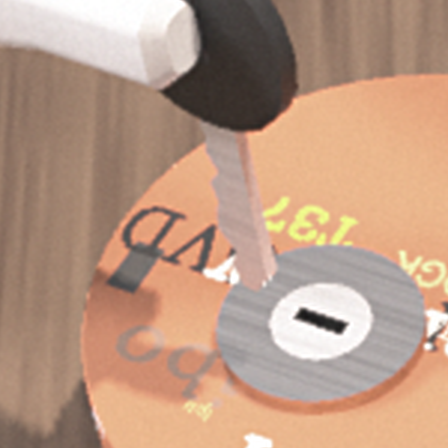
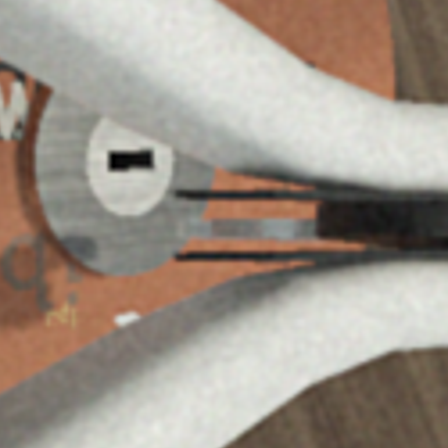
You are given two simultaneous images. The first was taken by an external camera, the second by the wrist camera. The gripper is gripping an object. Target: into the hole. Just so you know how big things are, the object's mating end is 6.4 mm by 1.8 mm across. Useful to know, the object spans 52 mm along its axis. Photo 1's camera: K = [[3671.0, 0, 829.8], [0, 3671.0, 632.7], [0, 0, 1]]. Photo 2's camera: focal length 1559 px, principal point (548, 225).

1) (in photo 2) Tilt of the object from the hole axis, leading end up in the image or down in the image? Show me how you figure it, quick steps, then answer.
Leading end at (184, 229)
30 mm back along its center line: (391, 230)
If it were straight, that would be at (407, 247)
The difference has a component of 16.9 px up in the image
At about 10.57 px/mm, that's 16.9 / 10.57 = 1.6 mm
Its back end leans asin(1.6 / 30) = 3° that way, so its leading end points down in the image
Answer: down

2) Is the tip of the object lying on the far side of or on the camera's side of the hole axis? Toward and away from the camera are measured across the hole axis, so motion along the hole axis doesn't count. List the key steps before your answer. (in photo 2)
Photo 2: leading end at (184, 229), hole at (131, 160)
Photo 1: leading end at (255, 284), hole at (321, 321)
Let g be the gap along the axis, d the offset away from photo 2's camera, and s the offset downward in photo 2
s ≈ 7.1 mm
In photo 2 it looks 5.8 mm out along the axis: 0.67 g + 0.75 d - 0.02 s = 5.8
In photo 1 it looks 5.6 mm out along the axis: 0.67 g - 0.5 d - 0.54 s = 5.6
Solving: g = 12.0 mm, d = -2.8 mm
Answer: camera's side

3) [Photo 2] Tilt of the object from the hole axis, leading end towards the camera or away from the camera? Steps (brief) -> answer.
Leading end at (184, 229)
30 mm back along its center line: (391, 230)
If it were straight, that would be at (407, 247)
The difference has a component of 16.1 px towards the camera
At about 6.62 px/mm, that's 16.1 / 6.62 = 2.4 mm
Its back end leans asin(2.4 / 30) = 5° that way, so its leading end points away from the camera
Answer: away
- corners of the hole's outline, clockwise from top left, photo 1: (300, 306), (350, 323), (341, 336), (291, 319)
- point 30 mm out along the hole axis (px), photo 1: (289, 149)
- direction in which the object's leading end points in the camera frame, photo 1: [0.05, 0.67, 0.74]
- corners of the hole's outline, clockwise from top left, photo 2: (106, 151), (154, 148), (154, 169), (106, 172)
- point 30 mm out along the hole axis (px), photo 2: (335, 170)
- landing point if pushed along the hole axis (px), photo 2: (107, 223)
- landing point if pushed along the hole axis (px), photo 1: (269, 350)

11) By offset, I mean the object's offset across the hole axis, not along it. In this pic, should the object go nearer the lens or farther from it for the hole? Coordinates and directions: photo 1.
Farther

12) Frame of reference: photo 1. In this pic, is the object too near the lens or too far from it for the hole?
Too near
